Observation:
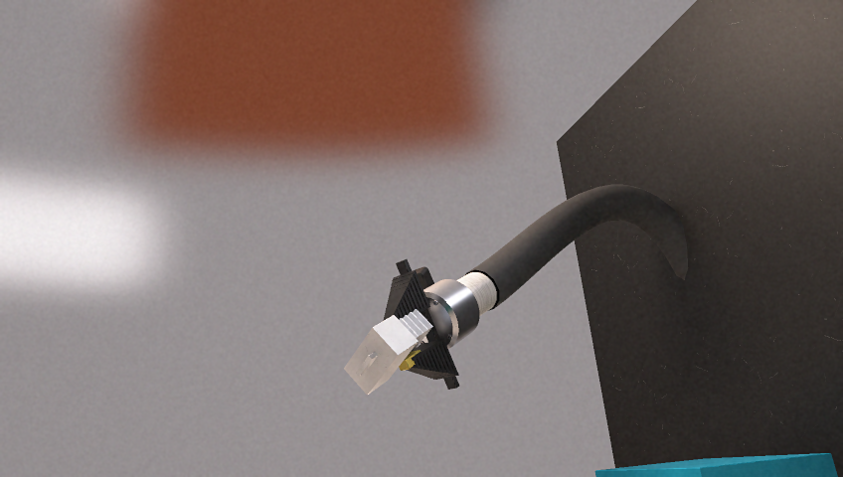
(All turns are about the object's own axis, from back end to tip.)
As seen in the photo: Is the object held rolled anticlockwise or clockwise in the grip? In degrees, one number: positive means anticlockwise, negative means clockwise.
+27.9
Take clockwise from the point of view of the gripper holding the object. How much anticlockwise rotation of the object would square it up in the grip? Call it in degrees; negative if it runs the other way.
+27.9
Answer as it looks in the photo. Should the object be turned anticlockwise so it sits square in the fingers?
no
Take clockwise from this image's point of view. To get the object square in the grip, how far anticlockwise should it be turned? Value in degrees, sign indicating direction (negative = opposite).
-27.9
